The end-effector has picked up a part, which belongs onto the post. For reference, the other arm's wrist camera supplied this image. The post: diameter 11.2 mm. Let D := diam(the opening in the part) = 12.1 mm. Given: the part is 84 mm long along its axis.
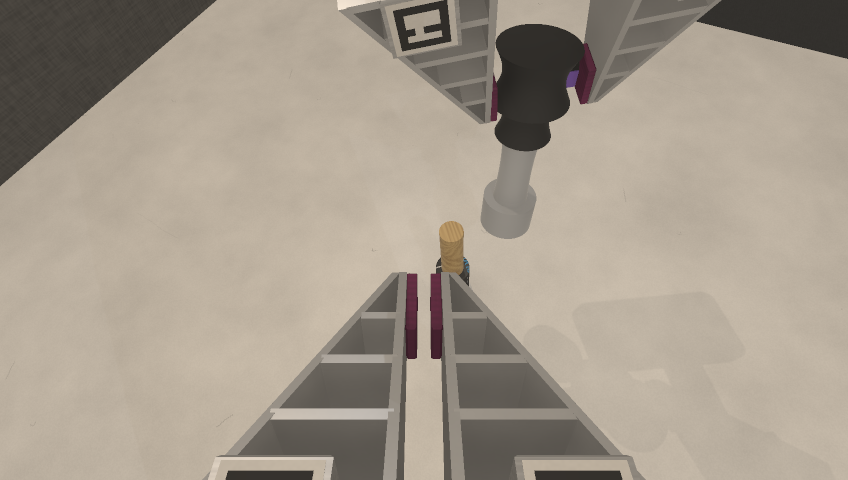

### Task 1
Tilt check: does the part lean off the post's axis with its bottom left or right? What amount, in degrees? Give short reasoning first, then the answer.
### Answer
Bottom at [505, 220]
50 mm back along its center line: [522, 131]
If it were straight, that would be at [515, 145]
The difference has a component of 7.1 px right
At about 2.78 px/mm, that's 7.1 / 2.78 = 2.6 mm
Its rear end leans asin(2.6 / 50) = 3° that way, so its bottom points left
So: 3° left
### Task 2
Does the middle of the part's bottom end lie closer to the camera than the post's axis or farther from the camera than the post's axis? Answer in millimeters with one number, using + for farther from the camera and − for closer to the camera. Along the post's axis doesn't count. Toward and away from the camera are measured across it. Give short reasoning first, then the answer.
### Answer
Bottom at [505, 220], post at [451, 231]
Gap along the axis ≈ 2.6 mm
Pushed straight on, it lands at [504, 223]
Its miss has a component of 10.9 px farther from the camera
Scale that way ≈ 1.87 px/mm
Offset = 10.9 / 1.87 = 5.8 mm
So: 5.8
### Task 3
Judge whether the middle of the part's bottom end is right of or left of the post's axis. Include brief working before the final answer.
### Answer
Bottom at [505, 220], post at [451, 231]
Gap along the axis ≈ 2.6 mm
Pushed straight on, it lands at [504, 223]
Its miss has a component of 52.8 px right
Scale that way ≈ 2.22 px/mm
Offset = 52.8 / 2.22 = 23.8 mm
So: right
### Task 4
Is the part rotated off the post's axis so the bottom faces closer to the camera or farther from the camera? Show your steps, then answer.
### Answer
Bottom at [505, 220]
50 mm back along its center line: [522, 131]
If it were straight, that would be at [515, 145]
The difference has a component of 15.8 px farther from the camera
At about 2.07 px/mm, that's 15.8 / 2.07 = 7.6 mm
Its rear end leans asin(7.6 / 50) = 9° that way, so its bottom points closer to the camera
So: closer
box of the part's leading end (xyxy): [480, 202, 529, 239]
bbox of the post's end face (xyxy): [439, 221, 463, 242]
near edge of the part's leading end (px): [505, 239]
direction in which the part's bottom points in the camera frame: [0.00, 0.63, 0.78]
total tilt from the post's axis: 9°
